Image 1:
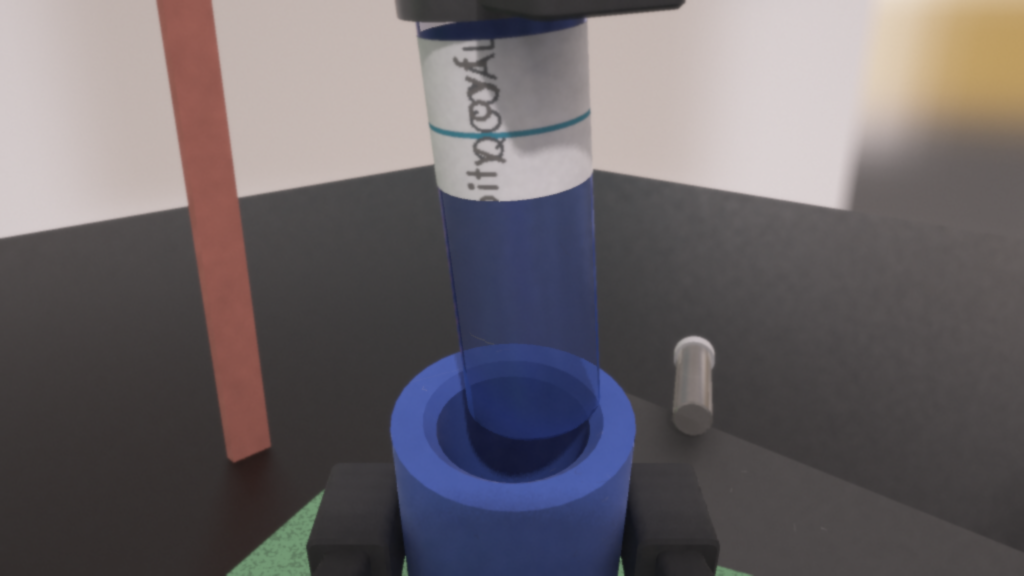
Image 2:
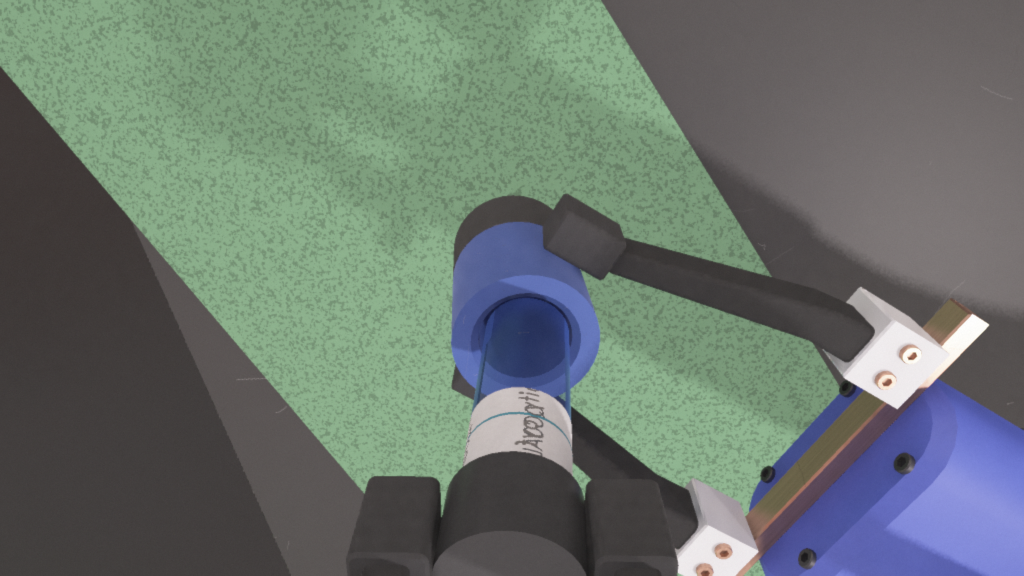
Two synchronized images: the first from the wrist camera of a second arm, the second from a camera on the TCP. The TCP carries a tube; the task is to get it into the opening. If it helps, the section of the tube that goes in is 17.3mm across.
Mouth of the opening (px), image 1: (513, 415)
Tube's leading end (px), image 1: (534, 402)
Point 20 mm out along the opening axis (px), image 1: (513, 284)
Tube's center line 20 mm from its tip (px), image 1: (522, 264)
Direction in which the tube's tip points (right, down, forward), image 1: [0.08, 0.89, 0.45]
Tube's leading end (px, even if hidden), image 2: (527, 331)
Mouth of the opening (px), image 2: (526, 342)
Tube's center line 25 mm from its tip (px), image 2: (522, 406)
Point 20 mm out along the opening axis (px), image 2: (534, 397)
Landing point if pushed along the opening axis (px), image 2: (526, 329)
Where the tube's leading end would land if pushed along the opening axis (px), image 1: (534, 408)
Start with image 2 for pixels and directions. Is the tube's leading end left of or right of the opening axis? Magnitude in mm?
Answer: 1 mm right
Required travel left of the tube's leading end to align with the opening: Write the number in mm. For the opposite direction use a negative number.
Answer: 1
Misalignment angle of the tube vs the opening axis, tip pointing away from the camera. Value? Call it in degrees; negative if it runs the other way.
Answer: -1
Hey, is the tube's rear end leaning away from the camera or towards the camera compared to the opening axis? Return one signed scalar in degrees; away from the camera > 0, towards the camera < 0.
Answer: 1
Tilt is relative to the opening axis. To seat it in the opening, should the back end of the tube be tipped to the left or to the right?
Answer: right
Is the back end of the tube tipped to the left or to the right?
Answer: left
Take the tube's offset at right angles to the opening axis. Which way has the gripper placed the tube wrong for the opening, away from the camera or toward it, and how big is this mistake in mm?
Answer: Toward the camera, 3 mm.
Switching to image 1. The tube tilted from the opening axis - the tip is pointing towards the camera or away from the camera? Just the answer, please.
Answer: Towards
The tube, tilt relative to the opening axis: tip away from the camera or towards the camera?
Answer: Towards
